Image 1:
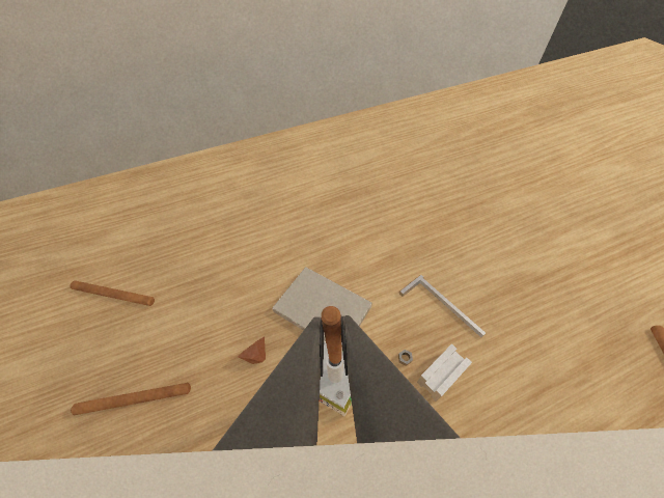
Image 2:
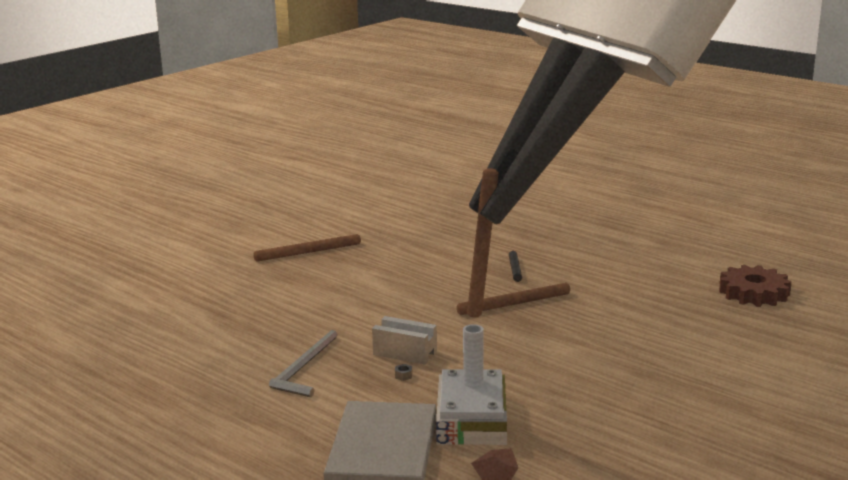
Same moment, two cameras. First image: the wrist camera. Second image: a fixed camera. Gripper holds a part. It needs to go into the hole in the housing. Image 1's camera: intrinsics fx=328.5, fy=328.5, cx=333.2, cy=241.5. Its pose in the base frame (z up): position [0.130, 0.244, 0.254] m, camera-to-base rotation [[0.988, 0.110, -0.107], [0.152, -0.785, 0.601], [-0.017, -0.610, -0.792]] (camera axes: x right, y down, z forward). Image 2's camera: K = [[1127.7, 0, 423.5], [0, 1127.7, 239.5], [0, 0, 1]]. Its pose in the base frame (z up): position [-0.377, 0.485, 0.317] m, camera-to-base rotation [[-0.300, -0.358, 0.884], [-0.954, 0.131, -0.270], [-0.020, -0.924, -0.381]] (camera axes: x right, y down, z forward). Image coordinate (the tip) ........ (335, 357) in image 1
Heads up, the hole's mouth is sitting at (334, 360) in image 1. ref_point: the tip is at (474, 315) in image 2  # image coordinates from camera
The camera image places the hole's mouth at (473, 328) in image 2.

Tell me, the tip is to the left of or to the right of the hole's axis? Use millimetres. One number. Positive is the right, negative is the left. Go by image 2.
0.5
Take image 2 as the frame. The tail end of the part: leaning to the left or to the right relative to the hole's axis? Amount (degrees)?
6° right
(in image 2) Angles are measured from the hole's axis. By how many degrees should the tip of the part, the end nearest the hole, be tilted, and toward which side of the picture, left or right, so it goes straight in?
6° to the right
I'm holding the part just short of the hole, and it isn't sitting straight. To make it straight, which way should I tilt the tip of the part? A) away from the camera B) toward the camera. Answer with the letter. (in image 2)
A
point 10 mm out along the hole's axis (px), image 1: (334, 354)
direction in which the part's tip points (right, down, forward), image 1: [0.03, 0.51, 0.86]
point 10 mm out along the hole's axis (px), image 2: (473, 311)
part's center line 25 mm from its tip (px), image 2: (479, 270)
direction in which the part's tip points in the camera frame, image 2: [-0.09, 0.94, 0.34]
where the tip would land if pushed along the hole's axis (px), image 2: (474, 328)
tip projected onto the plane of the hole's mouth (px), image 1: (335, 361)
